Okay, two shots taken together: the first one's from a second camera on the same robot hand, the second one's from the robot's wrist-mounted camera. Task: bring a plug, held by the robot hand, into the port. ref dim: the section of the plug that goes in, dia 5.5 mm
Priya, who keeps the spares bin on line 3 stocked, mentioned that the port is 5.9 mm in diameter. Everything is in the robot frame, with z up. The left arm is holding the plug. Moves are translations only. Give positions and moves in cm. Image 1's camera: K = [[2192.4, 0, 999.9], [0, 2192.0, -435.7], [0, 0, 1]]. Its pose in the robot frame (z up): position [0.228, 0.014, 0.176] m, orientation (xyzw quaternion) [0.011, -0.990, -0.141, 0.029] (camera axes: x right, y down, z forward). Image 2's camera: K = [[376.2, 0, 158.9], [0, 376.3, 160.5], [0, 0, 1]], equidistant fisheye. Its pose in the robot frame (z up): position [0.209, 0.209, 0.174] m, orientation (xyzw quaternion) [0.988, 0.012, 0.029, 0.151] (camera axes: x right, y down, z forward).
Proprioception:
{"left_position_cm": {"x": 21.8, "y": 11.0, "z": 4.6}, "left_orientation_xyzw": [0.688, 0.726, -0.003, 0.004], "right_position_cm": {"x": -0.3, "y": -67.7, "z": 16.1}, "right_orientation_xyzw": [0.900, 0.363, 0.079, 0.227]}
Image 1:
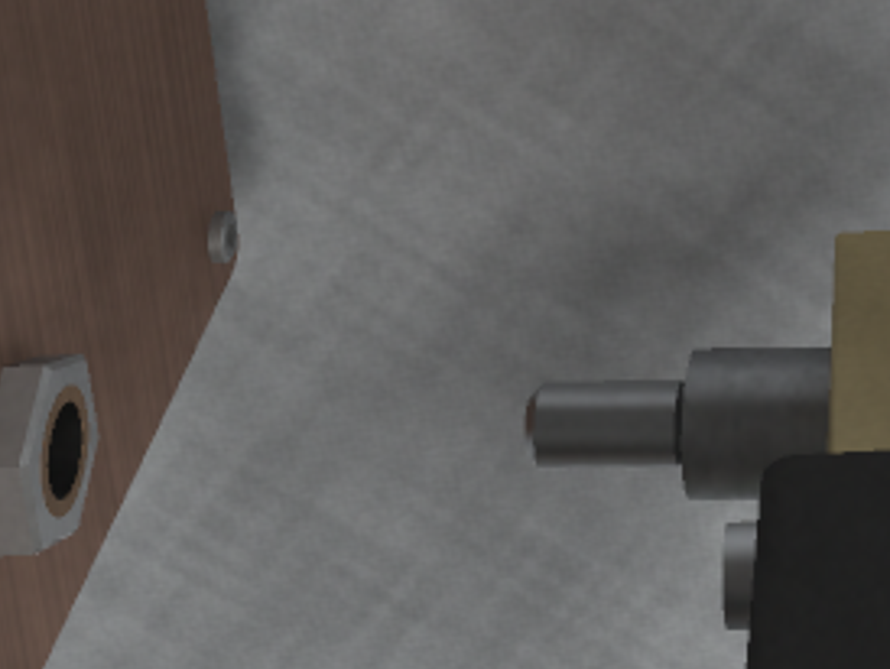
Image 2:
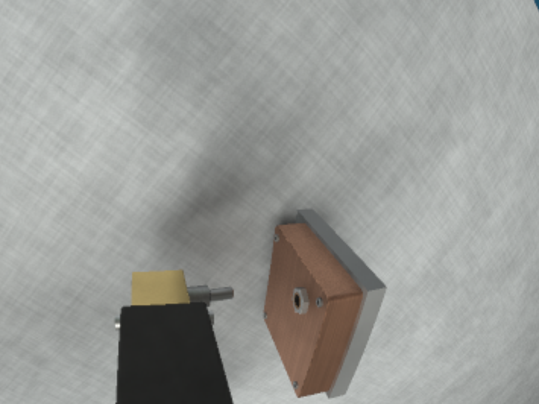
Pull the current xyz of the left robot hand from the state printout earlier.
{"x": 21.8, "y": 11.0, "z": 4.6}
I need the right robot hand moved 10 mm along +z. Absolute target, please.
{"x": -0.3, "y": -67.7, "z": 17.1}
